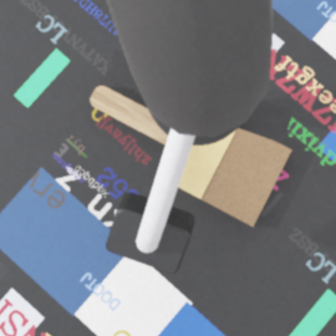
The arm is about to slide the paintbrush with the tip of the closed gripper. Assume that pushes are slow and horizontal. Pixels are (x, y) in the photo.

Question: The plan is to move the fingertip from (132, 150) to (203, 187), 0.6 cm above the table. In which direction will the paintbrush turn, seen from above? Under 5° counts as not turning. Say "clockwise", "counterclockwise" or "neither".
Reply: counterclockwise
